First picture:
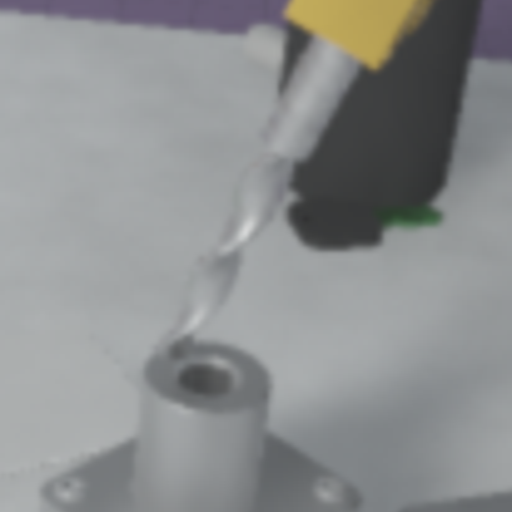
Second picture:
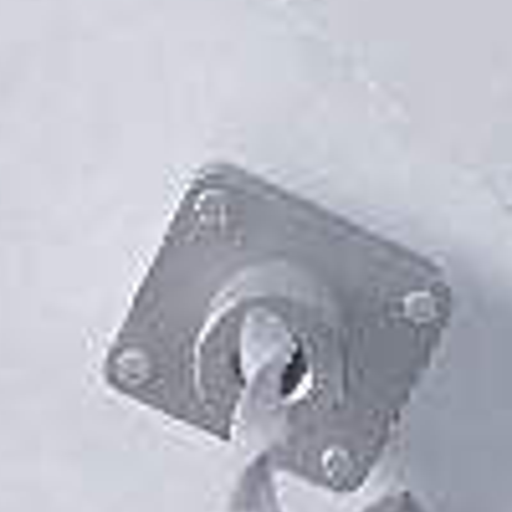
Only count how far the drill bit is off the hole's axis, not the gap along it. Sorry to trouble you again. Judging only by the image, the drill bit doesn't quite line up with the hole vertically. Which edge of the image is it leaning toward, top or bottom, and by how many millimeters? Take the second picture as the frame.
Top, 7.1 mm
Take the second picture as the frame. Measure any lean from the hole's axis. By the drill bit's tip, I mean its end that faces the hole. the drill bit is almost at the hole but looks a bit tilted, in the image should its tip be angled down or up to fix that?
its tip should be angled down.
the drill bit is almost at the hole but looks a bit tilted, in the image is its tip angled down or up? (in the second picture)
its tip is angled up.
